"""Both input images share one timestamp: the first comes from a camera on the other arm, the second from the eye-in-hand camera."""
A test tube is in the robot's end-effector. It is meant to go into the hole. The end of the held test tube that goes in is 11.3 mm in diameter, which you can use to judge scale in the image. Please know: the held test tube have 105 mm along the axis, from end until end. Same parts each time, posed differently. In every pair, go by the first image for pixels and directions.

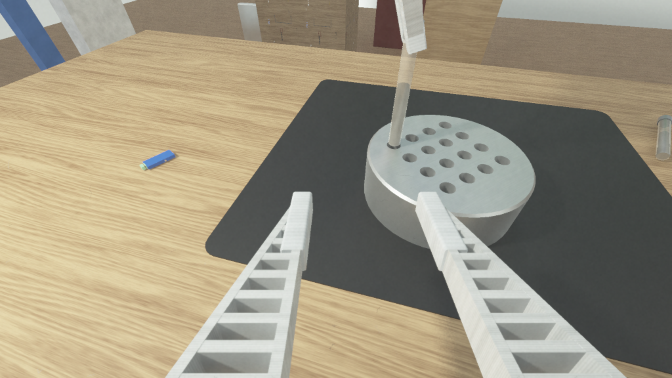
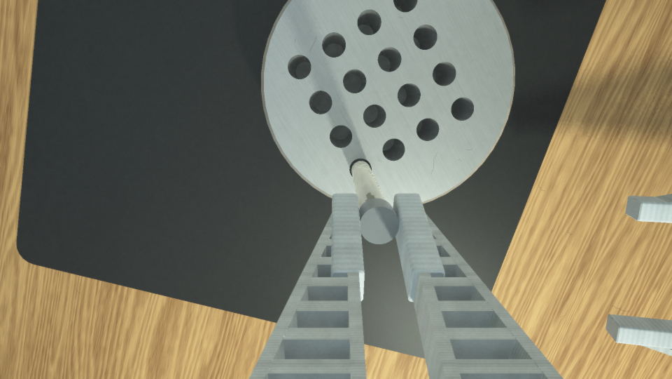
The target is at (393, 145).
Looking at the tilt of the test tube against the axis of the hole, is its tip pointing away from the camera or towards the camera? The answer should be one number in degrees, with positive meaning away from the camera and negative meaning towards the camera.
0

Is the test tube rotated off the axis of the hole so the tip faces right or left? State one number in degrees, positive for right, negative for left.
0

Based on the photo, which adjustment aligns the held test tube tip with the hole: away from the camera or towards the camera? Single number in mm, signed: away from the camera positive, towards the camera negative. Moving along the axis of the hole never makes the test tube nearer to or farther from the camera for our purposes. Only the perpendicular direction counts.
0.0

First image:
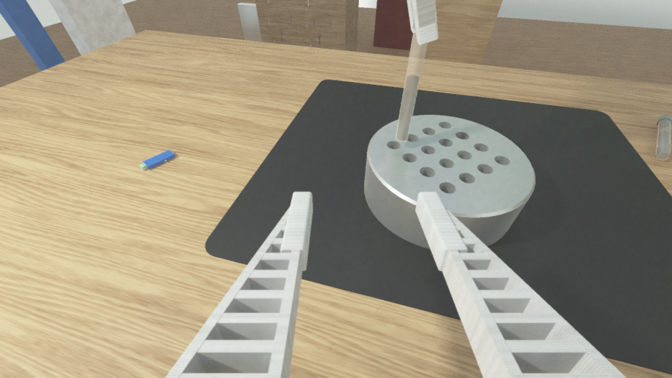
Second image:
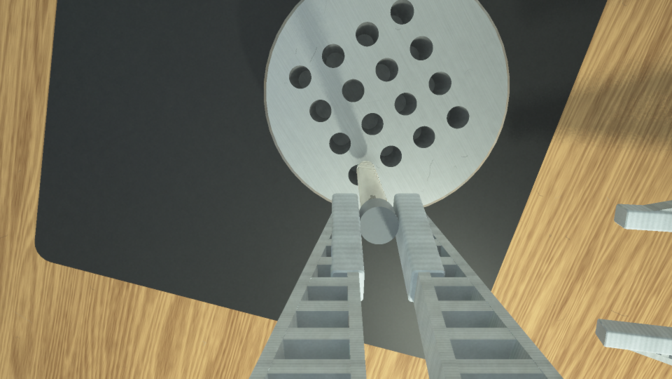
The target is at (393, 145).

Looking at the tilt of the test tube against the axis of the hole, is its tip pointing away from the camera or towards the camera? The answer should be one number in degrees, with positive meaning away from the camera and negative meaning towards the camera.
0

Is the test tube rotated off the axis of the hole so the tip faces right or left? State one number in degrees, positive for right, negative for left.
0

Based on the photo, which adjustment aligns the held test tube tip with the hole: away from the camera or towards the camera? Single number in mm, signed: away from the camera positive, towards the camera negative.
2.5

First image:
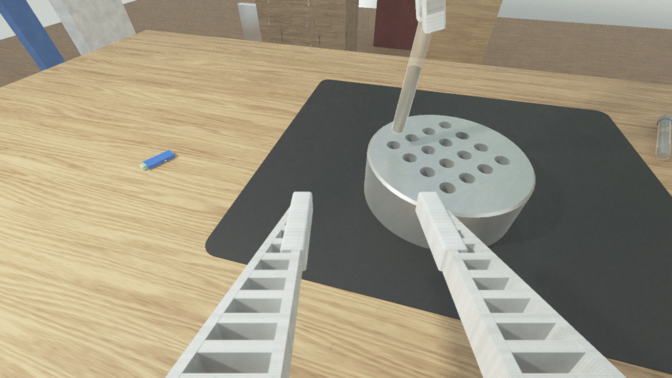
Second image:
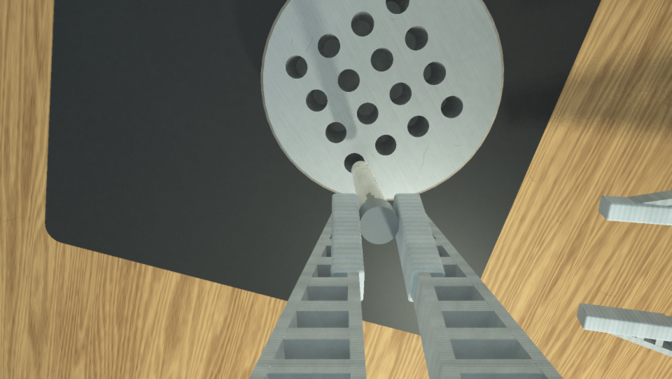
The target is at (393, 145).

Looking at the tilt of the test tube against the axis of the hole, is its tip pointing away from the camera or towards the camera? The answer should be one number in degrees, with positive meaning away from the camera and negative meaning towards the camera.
1

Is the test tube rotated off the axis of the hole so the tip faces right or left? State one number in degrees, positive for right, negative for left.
-5

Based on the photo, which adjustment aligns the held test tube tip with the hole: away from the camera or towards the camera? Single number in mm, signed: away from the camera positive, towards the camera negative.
3.6

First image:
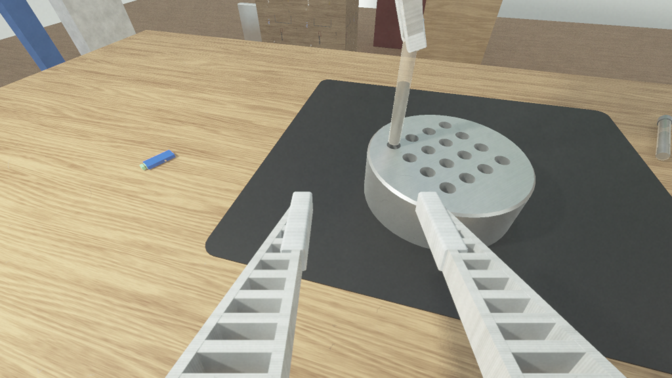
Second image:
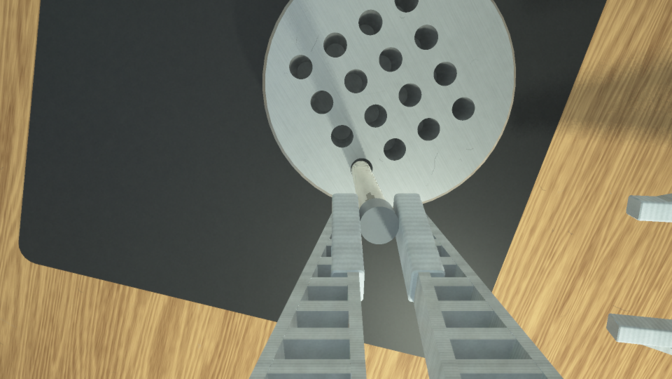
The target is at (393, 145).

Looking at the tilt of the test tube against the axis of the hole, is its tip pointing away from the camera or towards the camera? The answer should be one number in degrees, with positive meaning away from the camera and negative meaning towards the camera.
0

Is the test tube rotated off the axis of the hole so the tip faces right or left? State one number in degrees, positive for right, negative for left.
0

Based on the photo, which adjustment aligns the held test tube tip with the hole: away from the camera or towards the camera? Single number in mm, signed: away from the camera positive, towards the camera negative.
-0.7

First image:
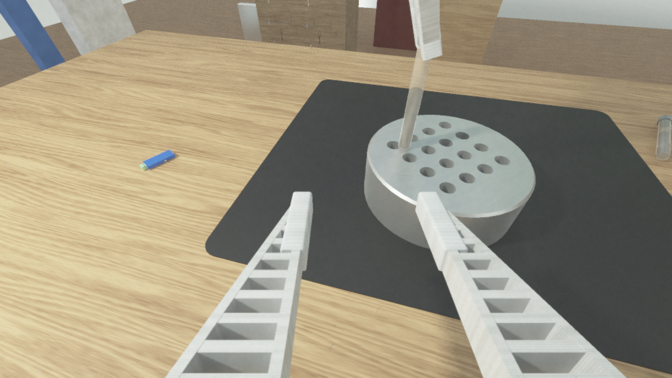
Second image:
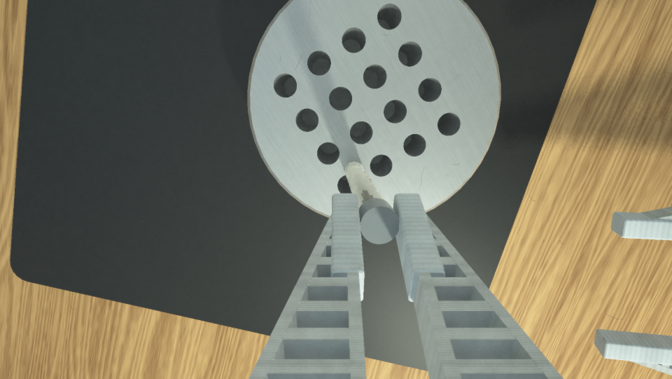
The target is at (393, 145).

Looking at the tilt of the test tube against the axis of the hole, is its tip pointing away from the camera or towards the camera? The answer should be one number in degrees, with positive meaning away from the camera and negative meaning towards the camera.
2

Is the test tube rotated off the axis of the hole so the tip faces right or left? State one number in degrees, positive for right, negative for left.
-1

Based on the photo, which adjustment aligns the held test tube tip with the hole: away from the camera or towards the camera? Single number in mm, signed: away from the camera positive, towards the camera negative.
1.0
